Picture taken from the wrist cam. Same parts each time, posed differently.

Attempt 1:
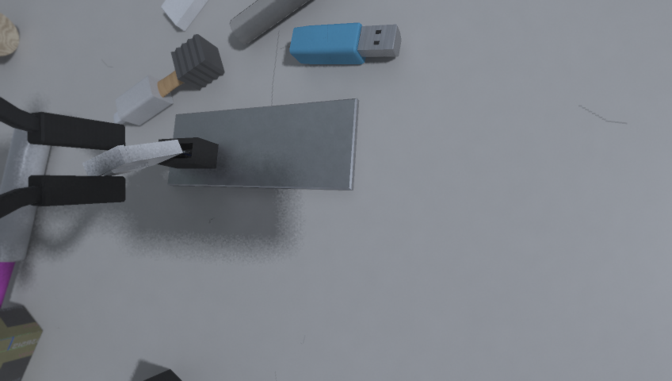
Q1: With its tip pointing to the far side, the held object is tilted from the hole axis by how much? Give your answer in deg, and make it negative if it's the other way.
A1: 9
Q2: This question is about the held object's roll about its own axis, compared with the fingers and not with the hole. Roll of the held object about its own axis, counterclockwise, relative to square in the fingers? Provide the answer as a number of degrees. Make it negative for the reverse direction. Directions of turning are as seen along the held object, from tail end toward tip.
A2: 17
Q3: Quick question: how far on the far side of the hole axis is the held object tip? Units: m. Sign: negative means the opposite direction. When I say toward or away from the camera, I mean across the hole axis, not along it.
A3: 0.0007
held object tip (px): (165, 152)
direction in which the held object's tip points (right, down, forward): [0.31, -0.23, 0.92]
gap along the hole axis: 0.0035 m

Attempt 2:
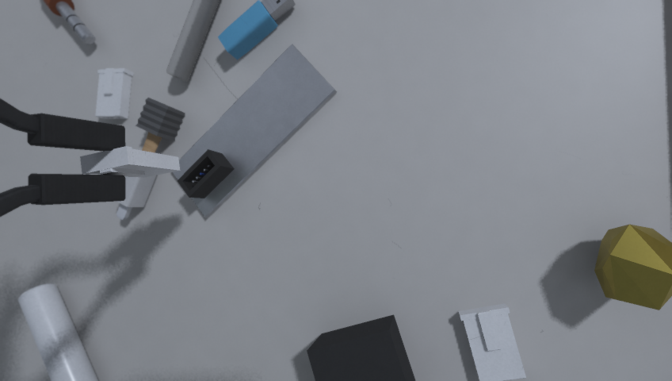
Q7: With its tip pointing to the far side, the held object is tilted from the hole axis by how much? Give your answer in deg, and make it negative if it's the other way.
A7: 3
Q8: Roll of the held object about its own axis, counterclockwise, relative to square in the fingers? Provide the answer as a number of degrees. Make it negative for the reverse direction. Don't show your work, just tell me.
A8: 10
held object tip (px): (161, 167)
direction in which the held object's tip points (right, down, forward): [0.21, 0.02, 0.98]
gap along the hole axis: 0.0213 m

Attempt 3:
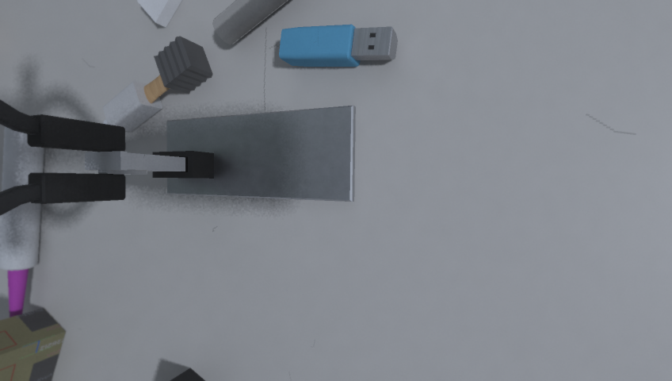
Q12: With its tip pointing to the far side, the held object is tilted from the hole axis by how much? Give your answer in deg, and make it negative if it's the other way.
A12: 0
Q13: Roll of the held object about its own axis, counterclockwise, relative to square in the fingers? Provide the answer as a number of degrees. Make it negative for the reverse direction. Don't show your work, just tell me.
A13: 0
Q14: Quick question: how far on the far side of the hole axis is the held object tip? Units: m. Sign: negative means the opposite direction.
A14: 0.0000
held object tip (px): (170, 164)
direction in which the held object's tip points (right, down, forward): [0.40, -0.02, 0.92]
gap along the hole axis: 0.0005 m

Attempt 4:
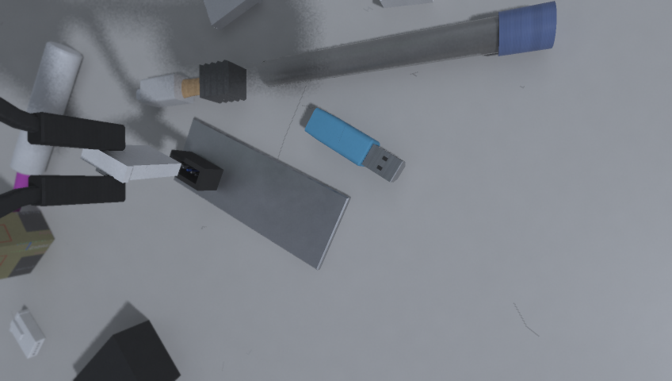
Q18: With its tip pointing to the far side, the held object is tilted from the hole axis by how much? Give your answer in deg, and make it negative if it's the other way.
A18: 9
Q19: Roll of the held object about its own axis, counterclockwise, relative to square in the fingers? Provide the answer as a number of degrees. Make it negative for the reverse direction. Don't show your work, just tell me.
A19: -26
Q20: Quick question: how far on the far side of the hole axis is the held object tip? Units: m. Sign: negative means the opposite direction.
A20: -0.0048
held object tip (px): (163, 160)
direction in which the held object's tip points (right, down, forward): [0.25, -0.11, 0.96]
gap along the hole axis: 0.0142 m

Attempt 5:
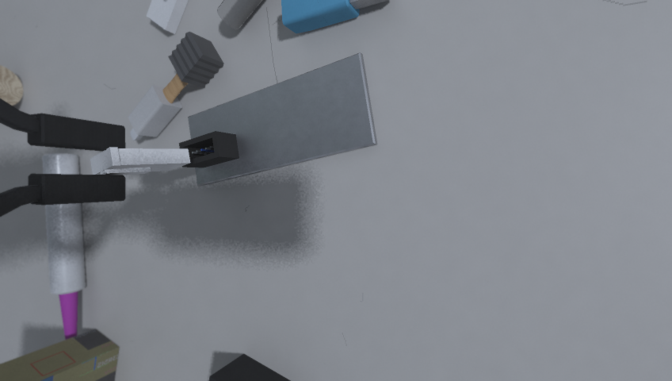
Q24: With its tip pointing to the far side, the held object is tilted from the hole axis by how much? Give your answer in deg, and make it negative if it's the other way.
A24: -10
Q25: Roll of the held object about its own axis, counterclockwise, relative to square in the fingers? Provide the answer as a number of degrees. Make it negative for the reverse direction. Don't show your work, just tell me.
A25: 10
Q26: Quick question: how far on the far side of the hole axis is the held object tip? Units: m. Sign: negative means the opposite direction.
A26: -0.0010
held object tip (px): (178, 160)
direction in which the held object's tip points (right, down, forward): [0.60, -0.09, 0.79]
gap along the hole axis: 0.0093 m

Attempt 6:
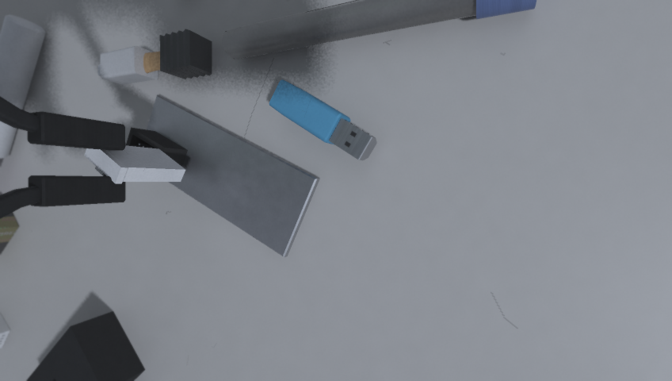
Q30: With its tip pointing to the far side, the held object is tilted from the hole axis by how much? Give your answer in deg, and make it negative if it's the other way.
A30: 0
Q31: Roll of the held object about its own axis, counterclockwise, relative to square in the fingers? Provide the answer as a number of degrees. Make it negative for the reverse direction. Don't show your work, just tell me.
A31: -30
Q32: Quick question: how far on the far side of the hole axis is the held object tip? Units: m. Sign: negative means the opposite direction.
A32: -0.0148
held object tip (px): (170, 165)
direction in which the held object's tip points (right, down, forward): [0.40, -0.02, 0.92]
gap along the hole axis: 0.0002 m

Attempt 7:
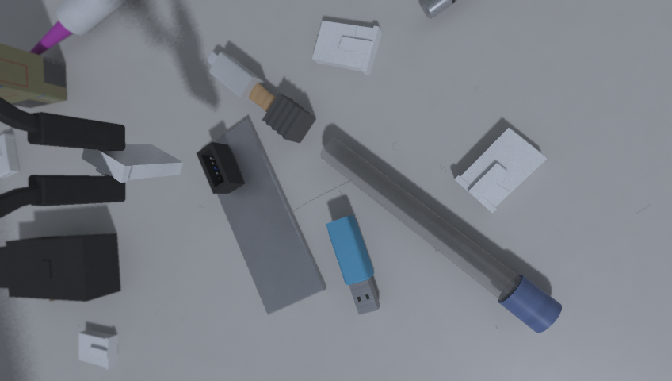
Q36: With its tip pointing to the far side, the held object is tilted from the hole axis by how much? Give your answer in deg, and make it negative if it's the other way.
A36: 3
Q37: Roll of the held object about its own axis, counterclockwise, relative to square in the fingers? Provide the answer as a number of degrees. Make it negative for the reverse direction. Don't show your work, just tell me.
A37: -26
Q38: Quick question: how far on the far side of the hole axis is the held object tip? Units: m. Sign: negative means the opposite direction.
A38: 0.0014
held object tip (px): (166, 159)
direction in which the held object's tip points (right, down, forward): [0.31, -0.12, 0.94]
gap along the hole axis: 0.0233 m

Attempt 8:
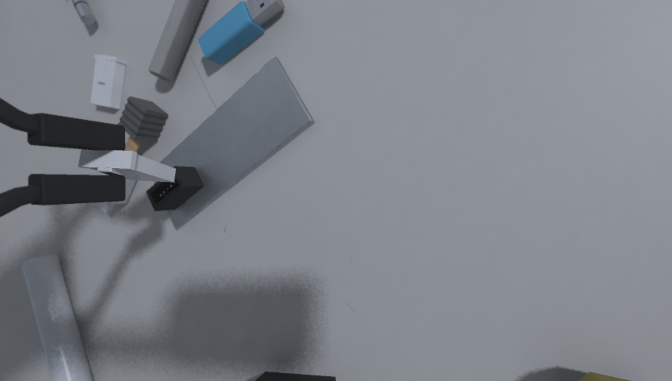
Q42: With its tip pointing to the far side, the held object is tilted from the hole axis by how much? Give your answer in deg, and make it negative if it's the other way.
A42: 18
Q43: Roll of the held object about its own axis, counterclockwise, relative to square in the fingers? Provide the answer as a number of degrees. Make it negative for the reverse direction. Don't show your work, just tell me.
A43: -2
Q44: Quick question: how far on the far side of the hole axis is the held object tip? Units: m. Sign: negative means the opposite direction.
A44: -0.0099
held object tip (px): (155, 174)
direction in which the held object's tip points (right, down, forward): [0.10, 0.15, 0.98]
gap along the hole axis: 0.0118 m
